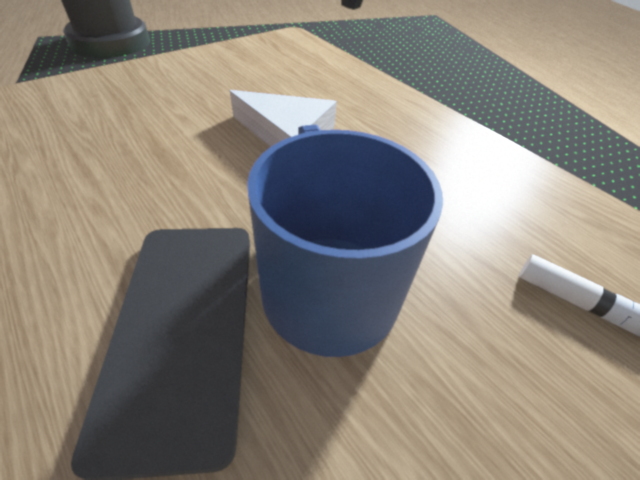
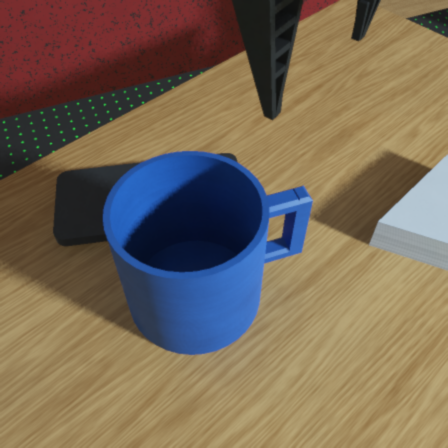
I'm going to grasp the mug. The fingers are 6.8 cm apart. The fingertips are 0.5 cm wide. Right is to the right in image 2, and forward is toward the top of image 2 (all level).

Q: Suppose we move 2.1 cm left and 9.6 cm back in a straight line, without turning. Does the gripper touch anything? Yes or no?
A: No
